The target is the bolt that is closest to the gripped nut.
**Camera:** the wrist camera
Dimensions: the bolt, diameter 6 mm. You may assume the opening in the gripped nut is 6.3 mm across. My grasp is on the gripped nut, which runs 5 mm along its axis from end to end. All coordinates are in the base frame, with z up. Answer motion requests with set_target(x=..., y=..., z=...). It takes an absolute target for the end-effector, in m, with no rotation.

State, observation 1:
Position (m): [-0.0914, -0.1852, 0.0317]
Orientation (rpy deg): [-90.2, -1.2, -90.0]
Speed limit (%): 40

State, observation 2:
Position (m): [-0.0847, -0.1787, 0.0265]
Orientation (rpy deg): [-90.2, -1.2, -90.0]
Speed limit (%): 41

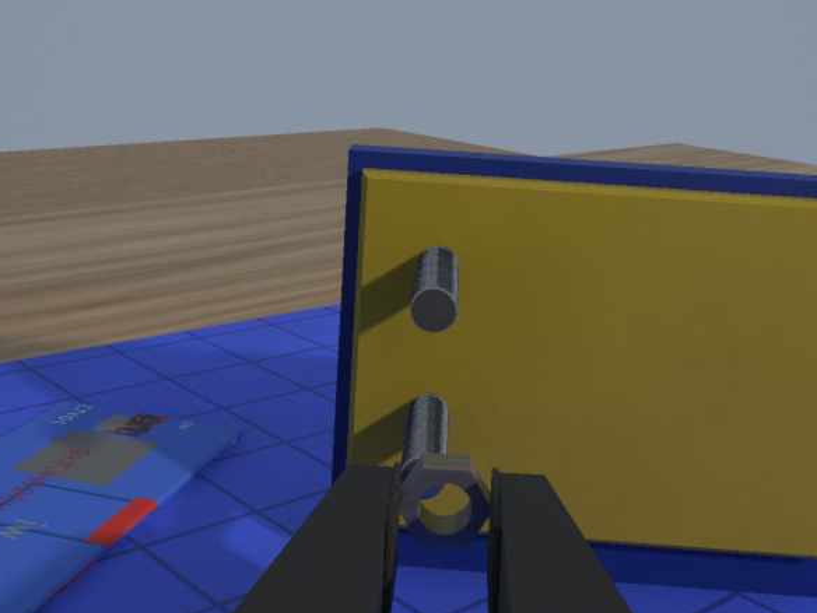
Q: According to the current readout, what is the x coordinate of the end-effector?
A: -0.0847 m
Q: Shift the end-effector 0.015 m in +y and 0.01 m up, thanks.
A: set_target(x=-0.0847, y=-0.1637, z=0.0365)
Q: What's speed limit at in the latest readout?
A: 41%
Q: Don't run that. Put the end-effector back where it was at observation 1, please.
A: set_target(x=-0.0914, y=-0.1852, z=0.0317)
